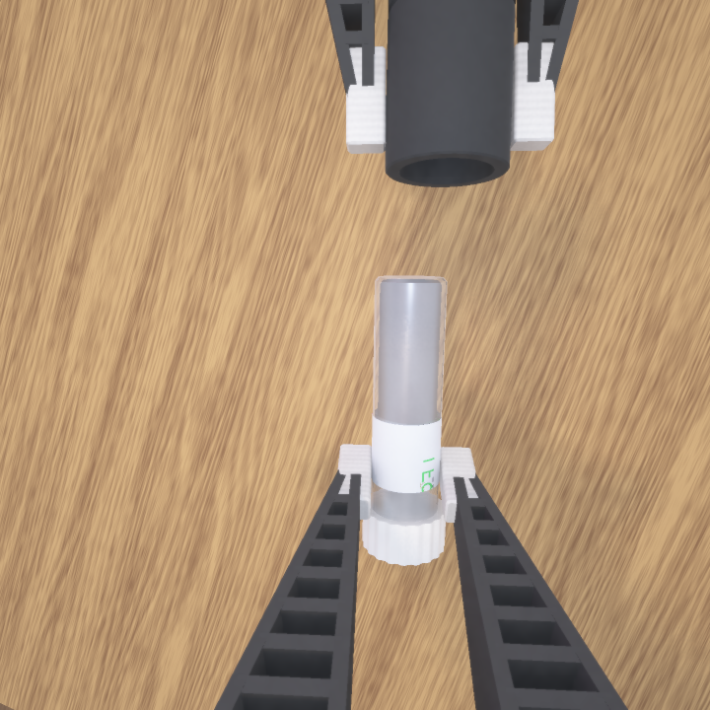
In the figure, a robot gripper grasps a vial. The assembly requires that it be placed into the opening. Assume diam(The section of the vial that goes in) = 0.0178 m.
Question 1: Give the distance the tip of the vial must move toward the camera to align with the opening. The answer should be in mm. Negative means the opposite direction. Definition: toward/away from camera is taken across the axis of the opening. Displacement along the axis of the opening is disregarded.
10.4
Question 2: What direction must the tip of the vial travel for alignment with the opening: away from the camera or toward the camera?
toward
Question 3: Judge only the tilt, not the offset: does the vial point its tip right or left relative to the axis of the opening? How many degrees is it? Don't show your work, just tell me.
1° right
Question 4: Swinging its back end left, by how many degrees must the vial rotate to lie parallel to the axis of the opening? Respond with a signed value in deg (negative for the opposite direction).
-1
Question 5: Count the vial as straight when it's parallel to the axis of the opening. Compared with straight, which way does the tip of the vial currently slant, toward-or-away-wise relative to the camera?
Toward the camera
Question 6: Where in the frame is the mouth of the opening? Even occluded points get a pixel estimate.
(446, 172)
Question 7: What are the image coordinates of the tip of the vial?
(410, 276)
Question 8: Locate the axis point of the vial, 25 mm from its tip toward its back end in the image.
(408, 376)
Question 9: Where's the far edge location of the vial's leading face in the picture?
(411, 275)
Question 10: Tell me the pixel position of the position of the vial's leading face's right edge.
(443, 277)
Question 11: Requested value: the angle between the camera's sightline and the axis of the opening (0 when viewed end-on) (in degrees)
75
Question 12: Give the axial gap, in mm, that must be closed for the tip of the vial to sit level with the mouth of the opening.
22.2 mm
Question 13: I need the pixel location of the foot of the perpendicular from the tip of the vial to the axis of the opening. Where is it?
(443, 273)
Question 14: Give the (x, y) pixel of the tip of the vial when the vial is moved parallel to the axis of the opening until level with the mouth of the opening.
(413, 184)
